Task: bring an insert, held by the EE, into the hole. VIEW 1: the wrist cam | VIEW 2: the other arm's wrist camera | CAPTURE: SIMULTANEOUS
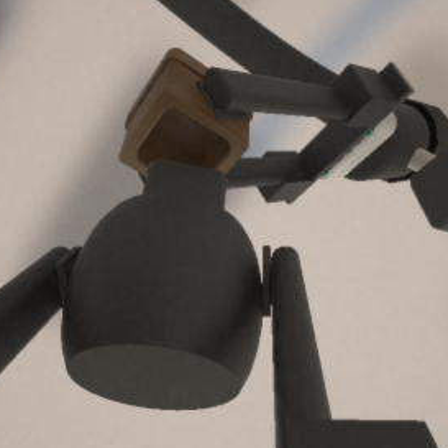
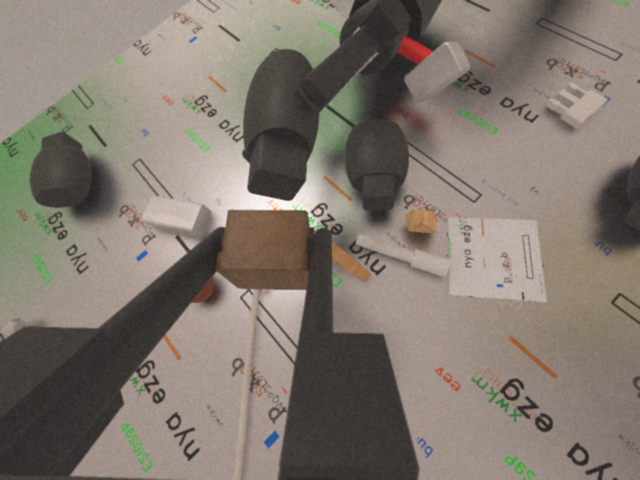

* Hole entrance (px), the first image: (182, 152)
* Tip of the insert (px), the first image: (184, 193)
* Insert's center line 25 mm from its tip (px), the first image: (176, 243)
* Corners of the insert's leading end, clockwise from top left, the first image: (151, 157), (226, 171), (213, 224), (146, 212)
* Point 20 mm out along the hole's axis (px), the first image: (176, 186)
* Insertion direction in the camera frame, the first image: [0.03, -0.76, 0.65]
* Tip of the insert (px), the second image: (275, 186)
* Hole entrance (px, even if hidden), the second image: (273, 226)
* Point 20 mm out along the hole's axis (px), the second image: (276, 192)
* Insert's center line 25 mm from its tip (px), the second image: (278, 148)
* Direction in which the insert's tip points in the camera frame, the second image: [-0.02, 0.93, -0.36]
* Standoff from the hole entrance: 0.022 m
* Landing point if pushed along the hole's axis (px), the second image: (272, 223)
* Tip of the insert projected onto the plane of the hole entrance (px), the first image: (190, 156)
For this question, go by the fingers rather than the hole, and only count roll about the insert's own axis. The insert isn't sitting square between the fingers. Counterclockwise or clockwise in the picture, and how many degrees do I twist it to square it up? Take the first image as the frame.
Counterclockwise, 14.3°
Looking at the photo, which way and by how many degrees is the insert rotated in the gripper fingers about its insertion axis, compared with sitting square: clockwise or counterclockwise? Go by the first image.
clockwise, 14.3°
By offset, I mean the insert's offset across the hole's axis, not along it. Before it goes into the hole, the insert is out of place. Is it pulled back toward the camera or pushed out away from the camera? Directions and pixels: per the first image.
Pushed out
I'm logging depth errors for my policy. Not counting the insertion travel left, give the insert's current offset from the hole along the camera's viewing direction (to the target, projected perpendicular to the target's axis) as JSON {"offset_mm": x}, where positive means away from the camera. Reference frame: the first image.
{"offset_mm": 1}
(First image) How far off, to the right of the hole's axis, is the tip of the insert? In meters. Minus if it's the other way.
0.003
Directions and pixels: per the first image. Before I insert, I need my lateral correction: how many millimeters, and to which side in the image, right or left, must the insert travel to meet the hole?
3 mm, left
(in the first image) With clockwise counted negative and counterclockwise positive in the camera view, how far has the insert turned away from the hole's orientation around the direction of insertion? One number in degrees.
+23.9°
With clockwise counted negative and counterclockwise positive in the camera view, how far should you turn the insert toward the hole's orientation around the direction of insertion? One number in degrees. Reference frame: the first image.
-23.9°
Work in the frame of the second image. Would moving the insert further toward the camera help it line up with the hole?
No
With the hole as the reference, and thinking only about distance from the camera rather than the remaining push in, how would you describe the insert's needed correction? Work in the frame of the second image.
Further from the camera
